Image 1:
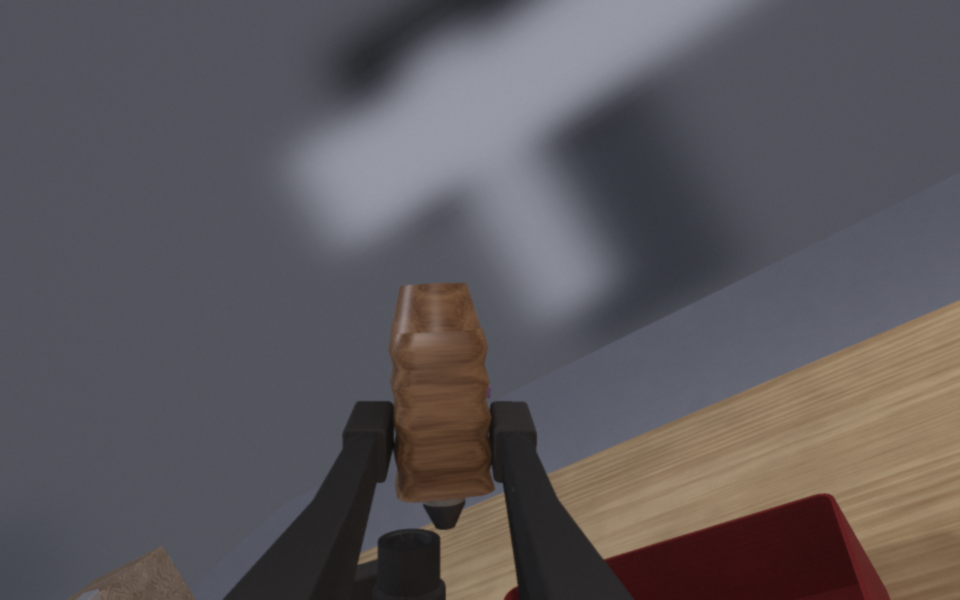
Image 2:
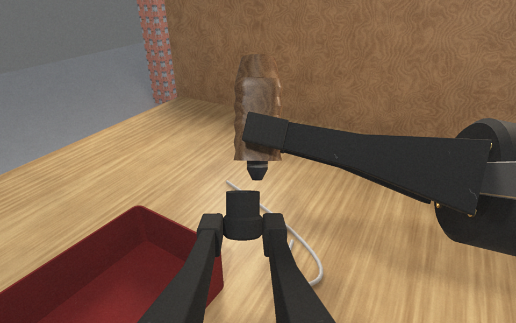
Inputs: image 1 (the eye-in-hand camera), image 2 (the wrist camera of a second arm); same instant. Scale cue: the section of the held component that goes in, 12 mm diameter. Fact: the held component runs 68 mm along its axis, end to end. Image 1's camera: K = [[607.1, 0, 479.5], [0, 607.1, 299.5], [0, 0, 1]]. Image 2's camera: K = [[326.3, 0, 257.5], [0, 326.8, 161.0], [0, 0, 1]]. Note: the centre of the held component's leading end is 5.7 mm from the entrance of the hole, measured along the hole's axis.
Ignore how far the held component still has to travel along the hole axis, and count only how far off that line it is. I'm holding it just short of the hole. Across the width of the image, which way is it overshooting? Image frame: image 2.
To the right.
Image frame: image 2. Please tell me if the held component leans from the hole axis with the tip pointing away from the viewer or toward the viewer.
Away
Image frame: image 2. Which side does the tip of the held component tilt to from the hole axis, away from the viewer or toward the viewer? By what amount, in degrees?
Away, 3°
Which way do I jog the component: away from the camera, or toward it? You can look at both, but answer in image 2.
toward
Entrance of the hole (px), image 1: (409, 539)
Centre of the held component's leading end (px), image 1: (445, 526)
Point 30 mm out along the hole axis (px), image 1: (408, 435)
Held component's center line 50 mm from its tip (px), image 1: (436, 347)
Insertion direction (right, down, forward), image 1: [0.01, 1.00, -0.03]
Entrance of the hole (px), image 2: (242, 191)
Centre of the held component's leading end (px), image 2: (257, 180)
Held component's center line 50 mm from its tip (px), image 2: (257, 90)
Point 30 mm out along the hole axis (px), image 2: (243, 135)
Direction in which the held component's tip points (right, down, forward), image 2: [-0.01, 1.00, 0.04]
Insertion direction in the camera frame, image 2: [0.00, 1.00, 0.00]
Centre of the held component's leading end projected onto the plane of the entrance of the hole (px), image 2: (257, 190)
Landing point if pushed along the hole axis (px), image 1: (445, 546)
